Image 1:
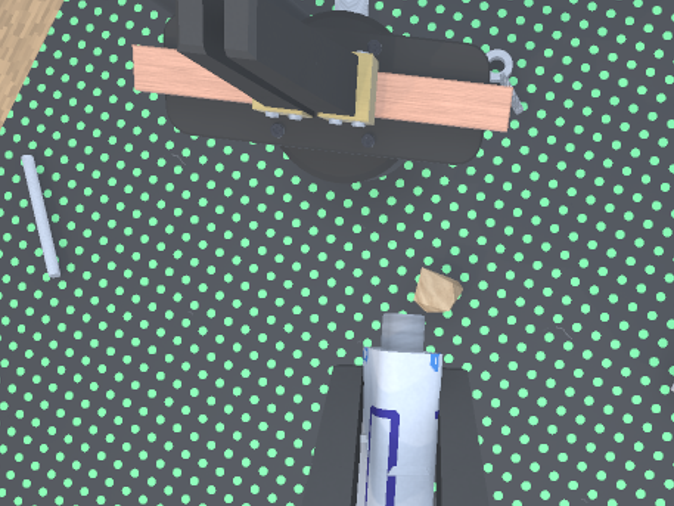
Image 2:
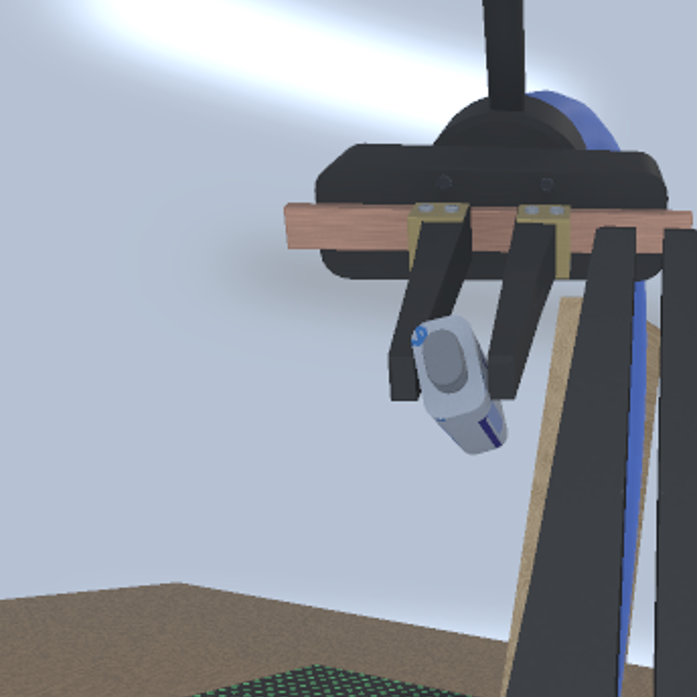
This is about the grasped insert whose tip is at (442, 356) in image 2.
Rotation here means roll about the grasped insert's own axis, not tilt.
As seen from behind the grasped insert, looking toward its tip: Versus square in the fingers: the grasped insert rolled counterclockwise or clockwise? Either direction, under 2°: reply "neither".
Clockwise

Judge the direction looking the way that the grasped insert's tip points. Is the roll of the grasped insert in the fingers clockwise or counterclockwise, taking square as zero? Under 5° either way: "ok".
Clockwise

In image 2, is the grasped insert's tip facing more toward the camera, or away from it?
Toward
